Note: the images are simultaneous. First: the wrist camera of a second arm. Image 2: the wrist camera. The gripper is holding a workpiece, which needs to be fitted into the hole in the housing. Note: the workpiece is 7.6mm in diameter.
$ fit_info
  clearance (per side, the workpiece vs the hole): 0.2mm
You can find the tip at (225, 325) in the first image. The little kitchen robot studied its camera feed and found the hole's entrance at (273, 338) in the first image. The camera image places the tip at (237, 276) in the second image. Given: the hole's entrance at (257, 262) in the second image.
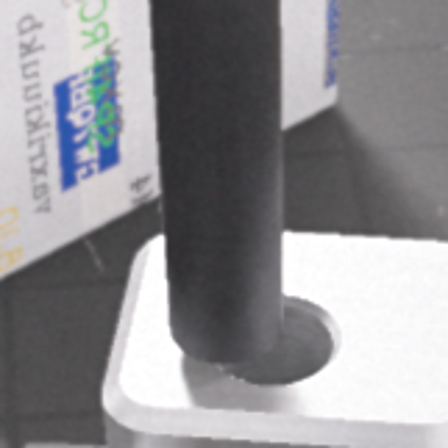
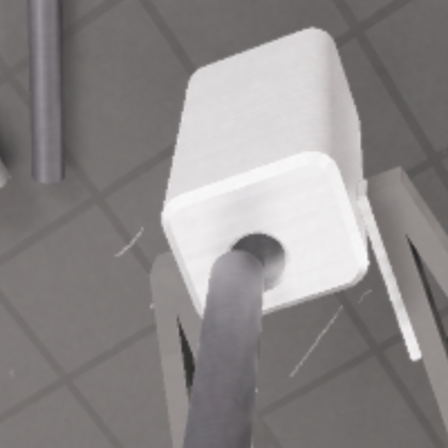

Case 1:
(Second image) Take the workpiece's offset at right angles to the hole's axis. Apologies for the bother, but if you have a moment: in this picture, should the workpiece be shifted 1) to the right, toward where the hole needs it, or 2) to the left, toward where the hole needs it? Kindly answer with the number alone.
1
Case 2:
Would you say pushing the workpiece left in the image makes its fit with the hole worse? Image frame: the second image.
Yes
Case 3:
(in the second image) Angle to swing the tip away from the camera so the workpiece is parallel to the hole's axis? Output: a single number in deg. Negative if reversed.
-0.9
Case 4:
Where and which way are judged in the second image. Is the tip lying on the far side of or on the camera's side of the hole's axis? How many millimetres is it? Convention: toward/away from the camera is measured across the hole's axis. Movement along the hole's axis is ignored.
2 mm to the far side
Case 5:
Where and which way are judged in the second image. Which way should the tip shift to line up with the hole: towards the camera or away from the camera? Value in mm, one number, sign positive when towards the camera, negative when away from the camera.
2
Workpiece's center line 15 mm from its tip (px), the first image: (219, 139)
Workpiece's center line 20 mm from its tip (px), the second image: (229, 340)
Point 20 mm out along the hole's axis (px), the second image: (252, 327)
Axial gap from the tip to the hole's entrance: 1 mm
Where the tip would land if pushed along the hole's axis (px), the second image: (237, 272)
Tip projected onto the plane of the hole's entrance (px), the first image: (226, 340)
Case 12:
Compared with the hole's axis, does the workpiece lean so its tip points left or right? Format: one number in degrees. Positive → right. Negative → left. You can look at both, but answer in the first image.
0.0
